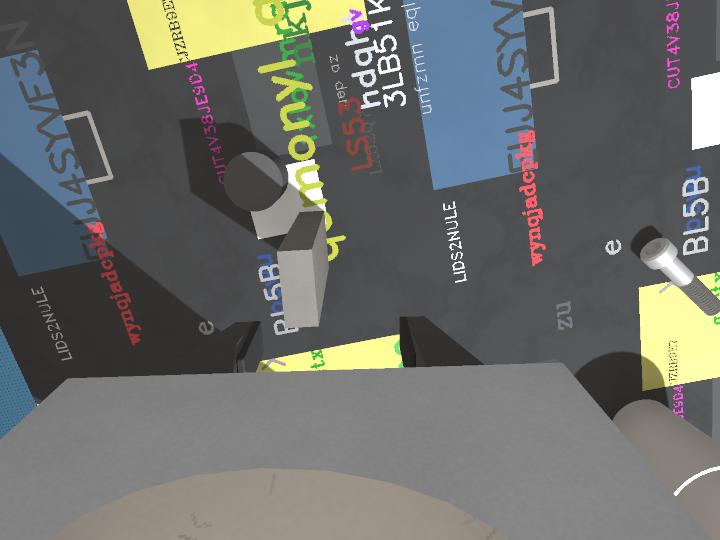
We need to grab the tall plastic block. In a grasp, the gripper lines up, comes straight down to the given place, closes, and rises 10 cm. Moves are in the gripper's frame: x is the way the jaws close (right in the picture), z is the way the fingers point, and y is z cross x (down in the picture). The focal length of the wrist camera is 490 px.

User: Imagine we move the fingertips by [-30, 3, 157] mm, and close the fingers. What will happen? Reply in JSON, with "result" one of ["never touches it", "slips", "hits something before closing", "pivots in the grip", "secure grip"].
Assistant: {"result": "secure grip"}

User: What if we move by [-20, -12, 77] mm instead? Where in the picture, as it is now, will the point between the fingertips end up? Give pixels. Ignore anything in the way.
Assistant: [294, 242]

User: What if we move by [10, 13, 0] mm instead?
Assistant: [362, 368]
